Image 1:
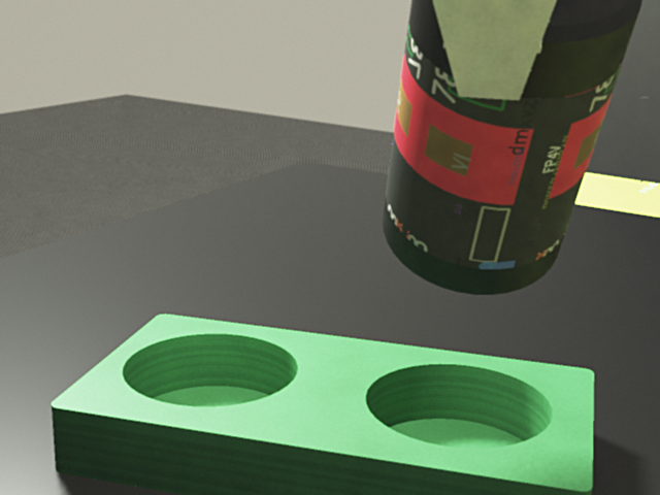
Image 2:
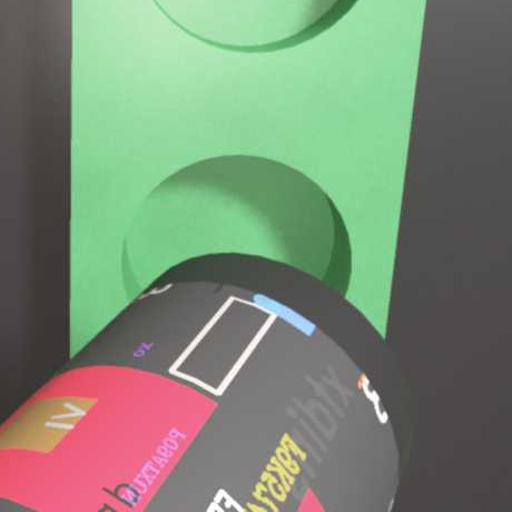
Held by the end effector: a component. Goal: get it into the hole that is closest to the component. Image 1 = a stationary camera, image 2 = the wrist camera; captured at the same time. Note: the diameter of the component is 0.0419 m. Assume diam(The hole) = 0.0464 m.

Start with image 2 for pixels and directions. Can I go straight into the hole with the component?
No. Tilt the component's back end 29.3 deg right, pivoting on its leading end. Then push it straight in.
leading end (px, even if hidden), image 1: (469, 233)
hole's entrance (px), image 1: (458, 402)
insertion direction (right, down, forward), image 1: [-0.03, 0.95, 0.30]
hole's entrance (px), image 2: (235, 266)
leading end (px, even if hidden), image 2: (264, 378)
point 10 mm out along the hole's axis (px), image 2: (240, 286)
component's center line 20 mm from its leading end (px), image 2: (203, 470)
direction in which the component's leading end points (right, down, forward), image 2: [0.51, -0.34, 0.79]
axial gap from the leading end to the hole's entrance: 44.1 mm
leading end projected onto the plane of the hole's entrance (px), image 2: (236, 265)
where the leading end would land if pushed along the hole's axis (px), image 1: (456, 401)
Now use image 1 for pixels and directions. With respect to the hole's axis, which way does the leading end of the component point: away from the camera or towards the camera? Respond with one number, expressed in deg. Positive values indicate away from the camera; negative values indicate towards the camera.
28.8
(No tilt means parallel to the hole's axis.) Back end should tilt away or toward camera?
away
